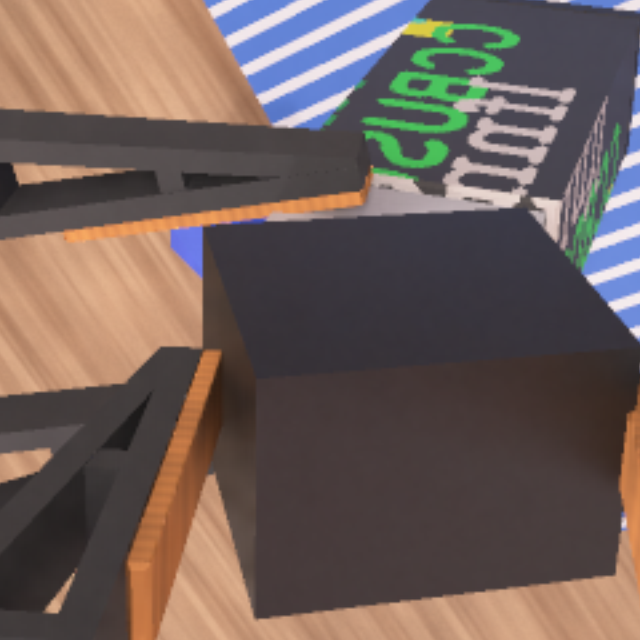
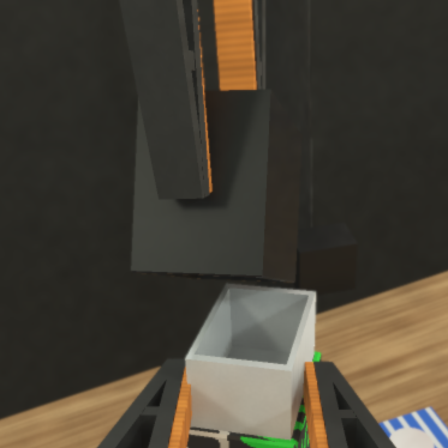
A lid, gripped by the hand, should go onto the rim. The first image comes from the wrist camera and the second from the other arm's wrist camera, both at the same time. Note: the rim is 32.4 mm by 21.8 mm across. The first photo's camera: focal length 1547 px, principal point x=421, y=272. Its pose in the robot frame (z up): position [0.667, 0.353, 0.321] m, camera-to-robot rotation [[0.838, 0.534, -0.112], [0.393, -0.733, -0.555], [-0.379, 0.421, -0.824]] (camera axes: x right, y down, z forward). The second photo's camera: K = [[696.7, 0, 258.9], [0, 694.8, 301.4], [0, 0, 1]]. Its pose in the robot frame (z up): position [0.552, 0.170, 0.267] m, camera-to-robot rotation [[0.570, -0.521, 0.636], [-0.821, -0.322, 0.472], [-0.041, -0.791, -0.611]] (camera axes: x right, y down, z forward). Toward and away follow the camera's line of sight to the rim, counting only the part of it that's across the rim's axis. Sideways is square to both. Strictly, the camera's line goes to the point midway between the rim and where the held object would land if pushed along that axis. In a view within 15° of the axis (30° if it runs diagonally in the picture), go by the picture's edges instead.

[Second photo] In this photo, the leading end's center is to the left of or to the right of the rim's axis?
left

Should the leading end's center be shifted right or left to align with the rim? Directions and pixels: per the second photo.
right

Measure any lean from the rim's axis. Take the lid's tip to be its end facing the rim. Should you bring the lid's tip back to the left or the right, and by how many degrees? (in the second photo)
The right, 5°

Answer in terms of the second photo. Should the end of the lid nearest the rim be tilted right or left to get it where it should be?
right

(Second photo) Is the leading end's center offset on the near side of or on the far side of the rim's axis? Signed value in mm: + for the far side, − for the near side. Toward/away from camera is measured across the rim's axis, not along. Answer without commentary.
2

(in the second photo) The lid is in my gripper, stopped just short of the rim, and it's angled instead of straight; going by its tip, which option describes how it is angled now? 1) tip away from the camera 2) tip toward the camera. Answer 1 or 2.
2

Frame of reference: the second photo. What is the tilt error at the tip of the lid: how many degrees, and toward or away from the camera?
29° toward the camera

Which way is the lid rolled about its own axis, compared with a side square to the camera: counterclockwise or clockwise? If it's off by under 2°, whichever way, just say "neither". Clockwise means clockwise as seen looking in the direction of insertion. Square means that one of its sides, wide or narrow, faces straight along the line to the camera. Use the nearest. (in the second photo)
clockwise
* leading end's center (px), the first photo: x=363, y=320
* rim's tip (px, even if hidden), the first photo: x=381, y=333
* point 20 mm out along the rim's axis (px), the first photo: x=332, y=419
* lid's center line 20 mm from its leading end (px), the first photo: x=408, y=406
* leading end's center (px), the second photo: x=221, y=278
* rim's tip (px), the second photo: x=255, y=322
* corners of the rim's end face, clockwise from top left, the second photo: x=226, y=283, x=315, y=291, x=291, y=371, x=185, y=358
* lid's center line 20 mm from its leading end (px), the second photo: x=225, y=184
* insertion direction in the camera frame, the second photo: [0.02, 0.86, 0.50]
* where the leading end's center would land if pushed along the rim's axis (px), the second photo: x=223, y=318
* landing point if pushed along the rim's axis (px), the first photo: x=387, y=280
